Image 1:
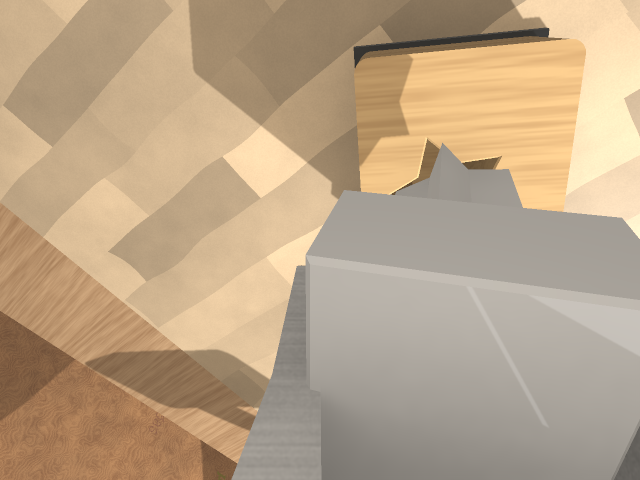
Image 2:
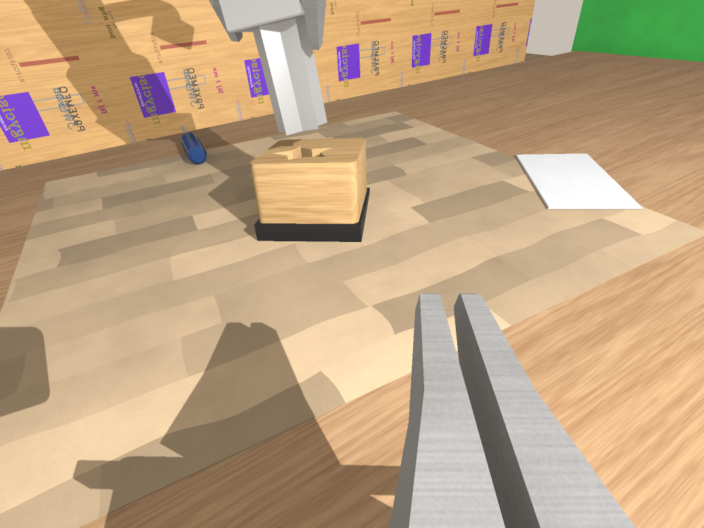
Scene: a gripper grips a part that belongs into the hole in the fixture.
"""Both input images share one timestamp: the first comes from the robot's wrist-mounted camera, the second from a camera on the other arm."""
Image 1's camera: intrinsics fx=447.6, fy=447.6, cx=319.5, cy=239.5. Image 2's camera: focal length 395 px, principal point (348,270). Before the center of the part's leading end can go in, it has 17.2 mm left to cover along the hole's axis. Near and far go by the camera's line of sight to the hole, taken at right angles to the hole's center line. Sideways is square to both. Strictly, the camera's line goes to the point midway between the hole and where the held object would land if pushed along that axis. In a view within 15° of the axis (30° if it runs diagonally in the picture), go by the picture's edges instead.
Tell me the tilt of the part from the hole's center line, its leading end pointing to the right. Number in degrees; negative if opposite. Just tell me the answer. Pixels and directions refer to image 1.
8
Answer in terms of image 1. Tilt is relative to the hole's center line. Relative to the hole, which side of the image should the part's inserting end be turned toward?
Left
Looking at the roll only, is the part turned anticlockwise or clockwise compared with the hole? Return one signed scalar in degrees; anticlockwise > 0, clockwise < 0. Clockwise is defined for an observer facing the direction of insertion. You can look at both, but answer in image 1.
-6
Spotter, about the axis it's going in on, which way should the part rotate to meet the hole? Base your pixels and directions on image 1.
Counterclockwise
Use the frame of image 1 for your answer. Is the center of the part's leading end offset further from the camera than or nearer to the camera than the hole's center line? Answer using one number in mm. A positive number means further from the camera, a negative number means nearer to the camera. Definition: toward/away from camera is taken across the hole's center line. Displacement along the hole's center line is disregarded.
-4.8
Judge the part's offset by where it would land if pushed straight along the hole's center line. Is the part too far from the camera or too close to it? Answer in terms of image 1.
Too close to the camera, by 4.8 mm.
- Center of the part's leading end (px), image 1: (453,197)
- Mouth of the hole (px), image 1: (445,195)
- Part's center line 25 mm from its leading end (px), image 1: (453,225)
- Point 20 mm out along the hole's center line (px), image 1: (453,213)
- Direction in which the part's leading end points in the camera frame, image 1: [0.25, -0.44, 0.86]
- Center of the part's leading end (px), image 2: (302,128)
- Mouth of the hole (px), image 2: (303,152)
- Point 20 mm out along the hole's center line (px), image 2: (300,126)
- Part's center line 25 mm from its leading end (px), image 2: (295,94)
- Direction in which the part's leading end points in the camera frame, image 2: [0.18, 0.86, 0.48]
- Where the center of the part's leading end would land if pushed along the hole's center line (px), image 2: (305,151)
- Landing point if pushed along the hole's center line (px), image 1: (447,182)
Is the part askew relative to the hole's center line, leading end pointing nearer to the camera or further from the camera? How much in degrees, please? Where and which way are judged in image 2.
Nearer, 1°
